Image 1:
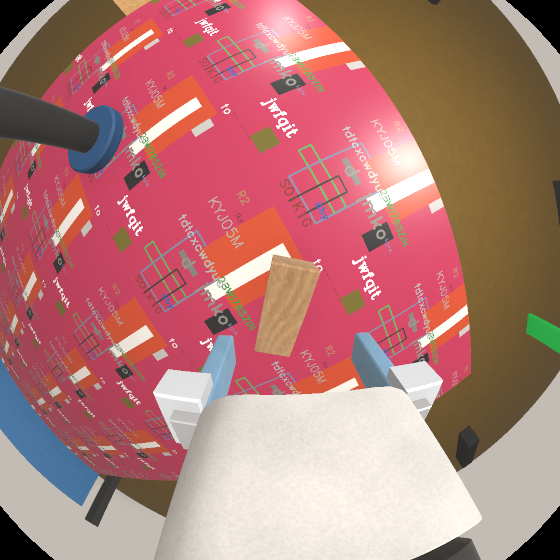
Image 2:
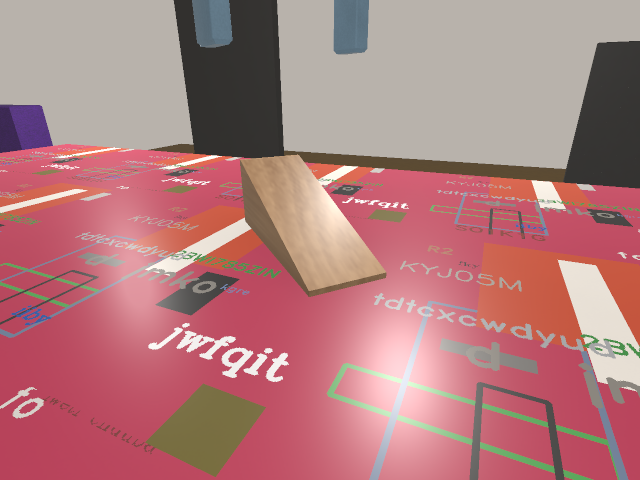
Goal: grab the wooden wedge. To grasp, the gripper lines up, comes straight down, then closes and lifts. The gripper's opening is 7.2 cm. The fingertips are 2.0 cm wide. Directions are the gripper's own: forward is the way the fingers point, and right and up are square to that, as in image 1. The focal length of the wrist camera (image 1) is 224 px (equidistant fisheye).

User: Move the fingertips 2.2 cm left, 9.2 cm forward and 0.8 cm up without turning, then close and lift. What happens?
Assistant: A finger hits the wooden wedge on the way in.
